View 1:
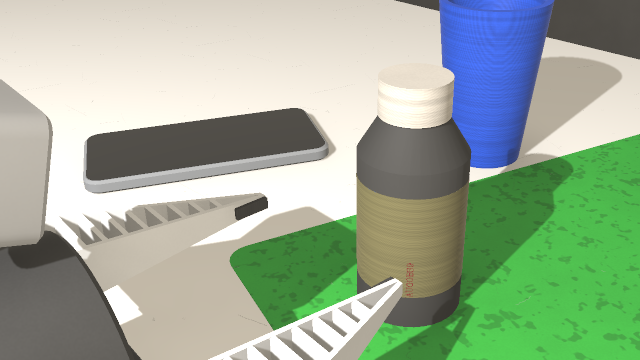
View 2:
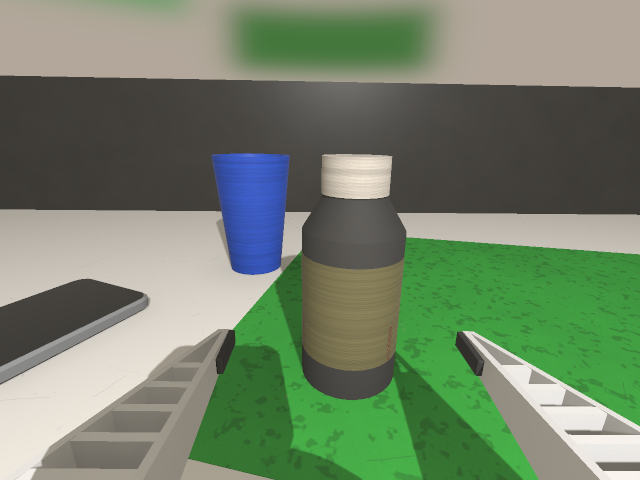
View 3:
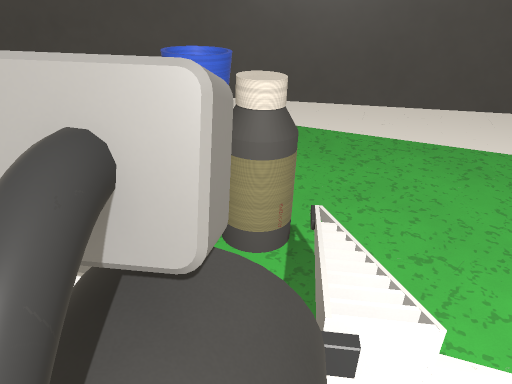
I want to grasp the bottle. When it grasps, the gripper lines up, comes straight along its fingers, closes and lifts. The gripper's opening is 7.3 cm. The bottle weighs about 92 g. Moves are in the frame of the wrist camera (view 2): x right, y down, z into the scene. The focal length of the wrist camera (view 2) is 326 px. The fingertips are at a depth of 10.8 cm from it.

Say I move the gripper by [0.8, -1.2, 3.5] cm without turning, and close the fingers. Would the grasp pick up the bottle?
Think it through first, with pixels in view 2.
Open fingertips: [274, 285] and [440, 286]
Their height above the table: 4.5 cm
Way in: clear.
The fingers overlap it by 1.8 cm from their tips.
Width at the pads: 4.2 cm
Once gripped, the pads press on it about 15° from head-on.
Weight: about 92 g
Center of mass: [350, 284]
The pads can hold that.
Answer: Yes.
